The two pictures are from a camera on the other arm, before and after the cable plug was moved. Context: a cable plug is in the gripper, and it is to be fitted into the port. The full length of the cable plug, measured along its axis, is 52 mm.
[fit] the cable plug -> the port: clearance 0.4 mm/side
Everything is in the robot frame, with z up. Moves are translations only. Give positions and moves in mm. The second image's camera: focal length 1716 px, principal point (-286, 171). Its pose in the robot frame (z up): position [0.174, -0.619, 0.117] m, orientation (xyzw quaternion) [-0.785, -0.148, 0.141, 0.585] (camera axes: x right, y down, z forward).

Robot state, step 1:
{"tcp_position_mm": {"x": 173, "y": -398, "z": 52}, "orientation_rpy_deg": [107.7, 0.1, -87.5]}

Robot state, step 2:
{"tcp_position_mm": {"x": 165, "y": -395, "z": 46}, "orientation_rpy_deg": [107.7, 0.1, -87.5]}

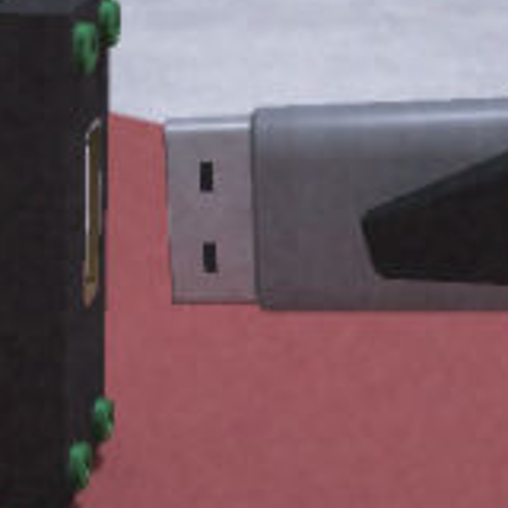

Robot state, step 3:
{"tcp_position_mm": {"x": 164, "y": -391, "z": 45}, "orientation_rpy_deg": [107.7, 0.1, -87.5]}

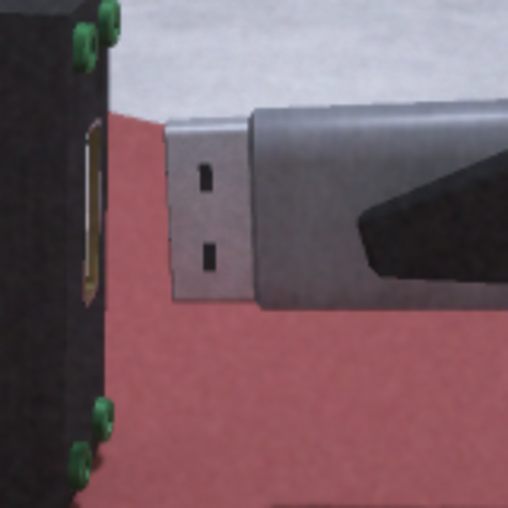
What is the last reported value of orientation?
[107.7, 0.1, -87.5]
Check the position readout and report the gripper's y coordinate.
-391 mm
